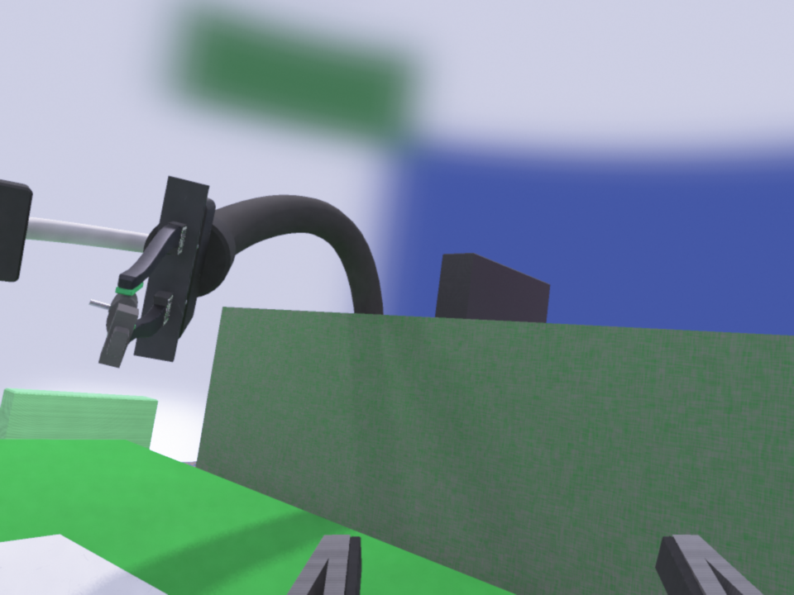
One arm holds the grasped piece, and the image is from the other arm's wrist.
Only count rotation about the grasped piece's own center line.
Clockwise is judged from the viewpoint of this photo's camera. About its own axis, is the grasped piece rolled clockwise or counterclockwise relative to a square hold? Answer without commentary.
clockwise
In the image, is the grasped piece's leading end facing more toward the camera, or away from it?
toward
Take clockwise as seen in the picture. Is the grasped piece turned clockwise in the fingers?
yes
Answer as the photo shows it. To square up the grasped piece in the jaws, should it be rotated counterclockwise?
yes
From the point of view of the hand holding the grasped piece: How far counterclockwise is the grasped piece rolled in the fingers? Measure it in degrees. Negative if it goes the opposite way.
8
